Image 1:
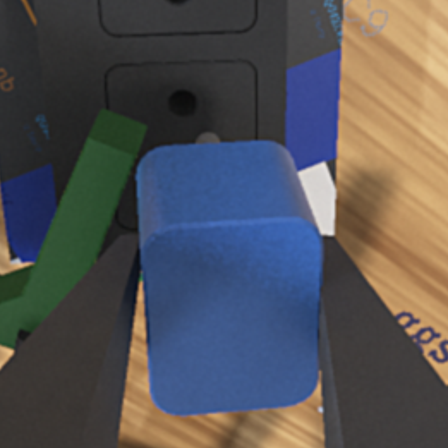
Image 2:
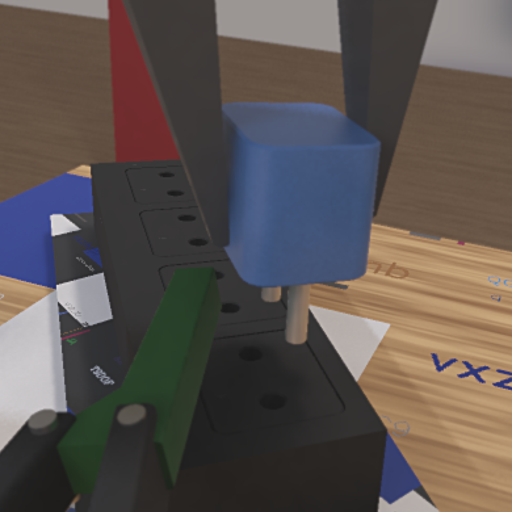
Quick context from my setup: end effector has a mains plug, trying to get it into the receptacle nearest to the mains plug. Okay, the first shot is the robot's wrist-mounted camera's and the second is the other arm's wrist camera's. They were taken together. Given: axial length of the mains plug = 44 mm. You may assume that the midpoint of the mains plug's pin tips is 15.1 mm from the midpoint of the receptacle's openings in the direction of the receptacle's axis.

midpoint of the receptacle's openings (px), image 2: (261, 375)
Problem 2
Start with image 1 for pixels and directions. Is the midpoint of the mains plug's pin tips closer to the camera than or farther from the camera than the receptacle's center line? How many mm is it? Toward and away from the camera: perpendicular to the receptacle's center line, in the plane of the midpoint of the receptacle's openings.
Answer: 1.6 mm farther
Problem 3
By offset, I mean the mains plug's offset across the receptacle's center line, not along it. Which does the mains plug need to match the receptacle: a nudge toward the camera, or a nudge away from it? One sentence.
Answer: It needs a nudge toward the camera.
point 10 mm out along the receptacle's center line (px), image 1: (186, 171)
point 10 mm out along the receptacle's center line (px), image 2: (262, 338)
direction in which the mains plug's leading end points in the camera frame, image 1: [-0.13, -0.46, 0.88]
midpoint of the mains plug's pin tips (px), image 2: (282, 318)
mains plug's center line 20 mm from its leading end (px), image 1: (219, 242)
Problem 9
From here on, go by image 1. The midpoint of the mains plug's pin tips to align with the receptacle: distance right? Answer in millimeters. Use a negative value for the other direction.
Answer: -3.9
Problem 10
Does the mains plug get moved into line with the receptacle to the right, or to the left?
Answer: left
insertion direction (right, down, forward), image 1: [-0.10, -0.48, 0.87]
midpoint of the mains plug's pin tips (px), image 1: (208, 189)
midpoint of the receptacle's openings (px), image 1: (184, 148)
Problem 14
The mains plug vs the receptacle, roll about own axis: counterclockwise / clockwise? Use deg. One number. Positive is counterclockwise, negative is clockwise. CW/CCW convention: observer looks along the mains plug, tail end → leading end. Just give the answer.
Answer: 0
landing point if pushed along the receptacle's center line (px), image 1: (204, 153)
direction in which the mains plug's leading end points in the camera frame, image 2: [-0.09, 0.92, 0.37]
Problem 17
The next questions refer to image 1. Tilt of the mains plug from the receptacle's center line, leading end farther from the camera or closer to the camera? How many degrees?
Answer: 1° farther
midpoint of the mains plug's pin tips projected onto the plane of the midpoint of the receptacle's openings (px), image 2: (279, 376)
